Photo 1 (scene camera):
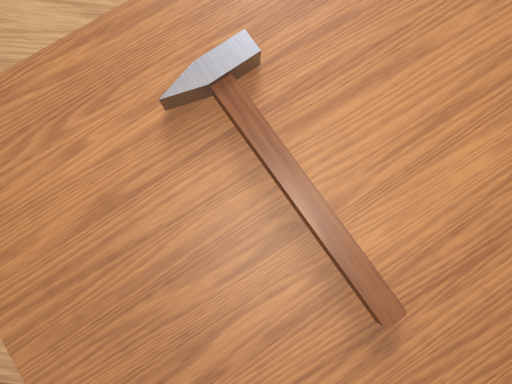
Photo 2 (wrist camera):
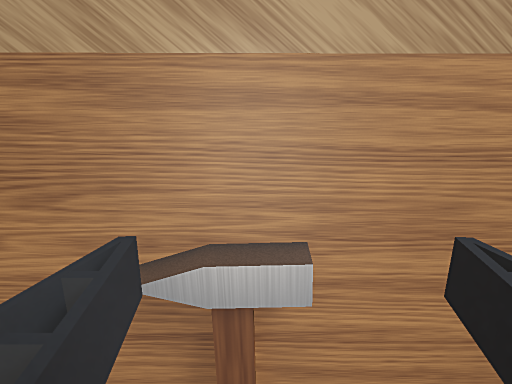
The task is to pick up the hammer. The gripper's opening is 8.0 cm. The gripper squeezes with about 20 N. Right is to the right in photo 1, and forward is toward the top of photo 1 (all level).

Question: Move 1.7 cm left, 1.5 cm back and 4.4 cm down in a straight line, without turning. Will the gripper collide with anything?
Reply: No
